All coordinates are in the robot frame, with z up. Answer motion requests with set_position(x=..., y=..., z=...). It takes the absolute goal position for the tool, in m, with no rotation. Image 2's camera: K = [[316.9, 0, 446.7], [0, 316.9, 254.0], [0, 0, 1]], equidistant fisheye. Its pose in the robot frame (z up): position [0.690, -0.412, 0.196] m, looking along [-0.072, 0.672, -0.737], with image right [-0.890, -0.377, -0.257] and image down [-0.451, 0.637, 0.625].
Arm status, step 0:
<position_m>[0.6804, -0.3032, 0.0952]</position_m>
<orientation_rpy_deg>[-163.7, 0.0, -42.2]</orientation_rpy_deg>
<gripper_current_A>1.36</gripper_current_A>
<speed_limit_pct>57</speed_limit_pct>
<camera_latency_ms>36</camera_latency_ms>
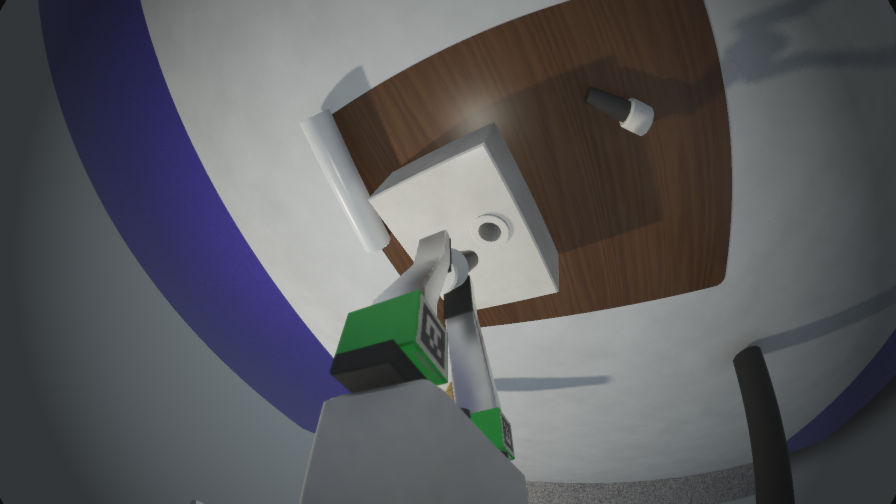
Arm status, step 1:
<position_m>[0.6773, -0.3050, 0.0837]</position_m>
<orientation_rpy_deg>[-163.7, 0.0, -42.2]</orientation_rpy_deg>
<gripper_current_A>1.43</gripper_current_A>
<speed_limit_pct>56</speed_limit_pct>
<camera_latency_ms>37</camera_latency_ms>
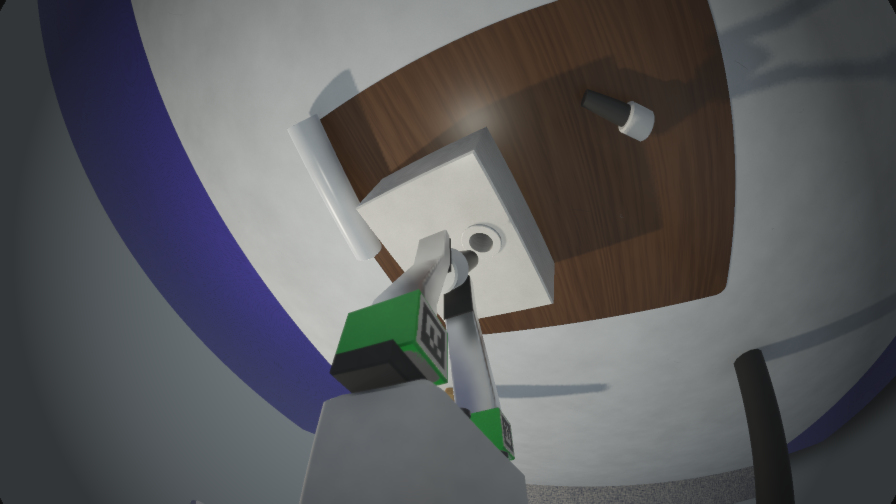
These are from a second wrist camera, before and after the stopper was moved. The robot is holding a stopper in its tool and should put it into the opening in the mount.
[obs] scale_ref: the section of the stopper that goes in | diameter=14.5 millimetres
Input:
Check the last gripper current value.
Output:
1.43 A

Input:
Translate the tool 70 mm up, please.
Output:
set_position(x=0.6773, y=-0.3050, z=0.1537)

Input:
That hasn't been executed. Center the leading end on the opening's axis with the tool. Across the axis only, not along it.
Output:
set_position(x=0.6745, y=-0.3084, z=0.0837)

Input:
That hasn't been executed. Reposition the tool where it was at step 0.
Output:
set_position(x=0.6804, y=-0.3032, z=0.0952)
